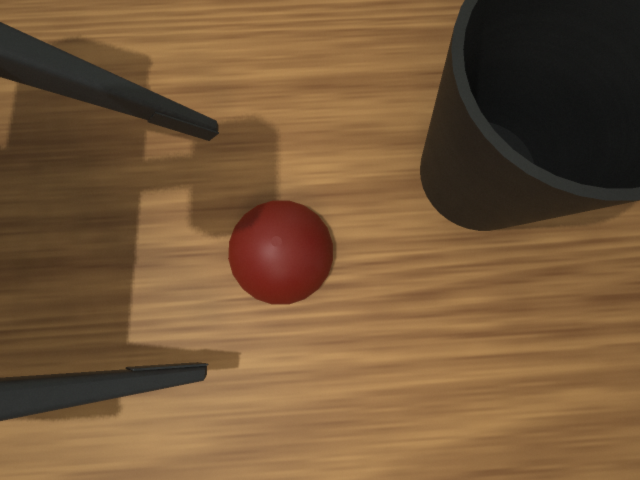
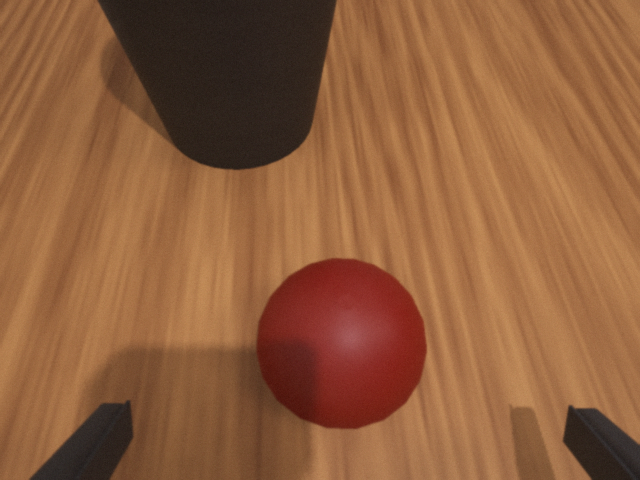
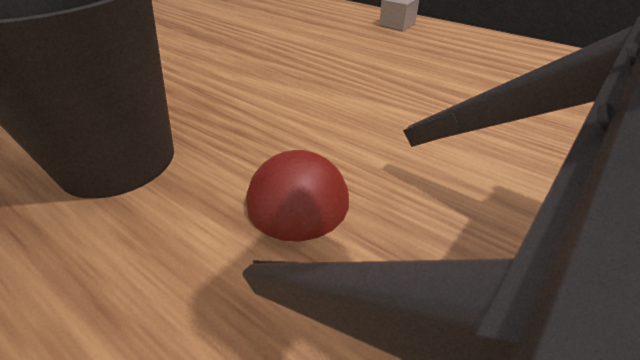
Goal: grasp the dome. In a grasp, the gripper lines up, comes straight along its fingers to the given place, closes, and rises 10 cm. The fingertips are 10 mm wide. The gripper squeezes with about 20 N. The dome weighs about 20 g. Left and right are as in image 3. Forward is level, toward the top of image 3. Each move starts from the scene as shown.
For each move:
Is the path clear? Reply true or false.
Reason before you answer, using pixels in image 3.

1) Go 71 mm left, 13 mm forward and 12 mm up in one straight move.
Path of the gripper's tip: (347, 192) to (177, 151)
Height above the table: 23 mm to 35 mm
Nothing is in the way.
Answer: true

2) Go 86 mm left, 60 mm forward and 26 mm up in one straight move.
Path of the gripper's tip: (347, 192) to (166, 71)
Height above the table: 23 mm to 49 mm
After 96 mm, a finger hits the cup at (73, 116).
Answer: false

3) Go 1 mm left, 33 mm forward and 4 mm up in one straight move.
Path of the gripper's tip: (347, 192) to (342, 138)
Height above the table: 23 mm to 27 mm
Nothing is in the way.
Answer: true
